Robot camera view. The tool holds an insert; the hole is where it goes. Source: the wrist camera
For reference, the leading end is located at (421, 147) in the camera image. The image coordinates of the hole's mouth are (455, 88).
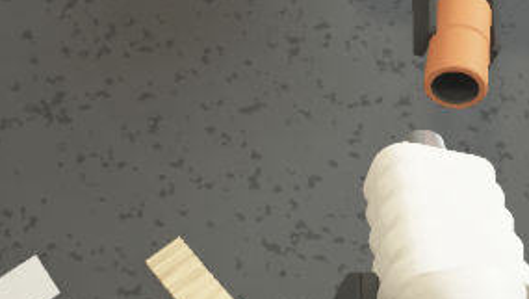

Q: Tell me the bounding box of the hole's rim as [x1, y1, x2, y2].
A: [433, 73, 477, 102]
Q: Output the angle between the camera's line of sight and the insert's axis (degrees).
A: 37
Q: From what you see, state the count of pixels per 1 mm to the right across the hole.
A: 4.2
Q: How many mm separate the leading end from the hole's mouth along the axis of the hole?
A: 23 mm
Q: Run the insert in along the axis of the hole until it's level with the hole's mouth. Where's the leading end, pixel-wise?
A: (432, 67)
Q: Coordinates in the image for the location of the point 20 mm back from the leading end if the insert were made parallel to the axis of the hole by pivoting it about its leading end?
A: (409, 230)
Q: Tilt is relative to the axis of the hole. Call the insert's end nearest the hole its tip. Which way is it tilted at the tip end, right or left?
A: left
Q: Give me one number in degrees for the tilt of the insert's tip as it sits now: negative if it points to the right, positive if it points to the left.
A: +13°
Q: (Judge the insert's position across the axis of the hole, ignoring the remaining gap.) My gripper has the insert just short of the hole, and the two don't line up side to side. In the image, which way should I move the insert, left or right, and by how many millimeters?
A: Right, 6 mm
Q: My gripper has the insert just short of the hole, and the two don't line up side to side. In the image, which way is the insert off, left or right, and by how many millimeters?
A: Left, 6 mm
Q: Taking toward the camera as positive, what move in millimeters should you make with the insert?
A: -6 mm
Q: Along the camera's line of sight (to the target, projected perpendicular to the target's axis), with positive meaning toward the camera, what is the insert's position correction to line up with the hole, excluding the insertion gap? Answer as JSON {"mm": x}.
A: {"mm": -6}
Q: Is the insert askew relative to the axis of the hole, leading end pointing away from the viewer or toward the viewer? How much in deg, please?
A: 18° away
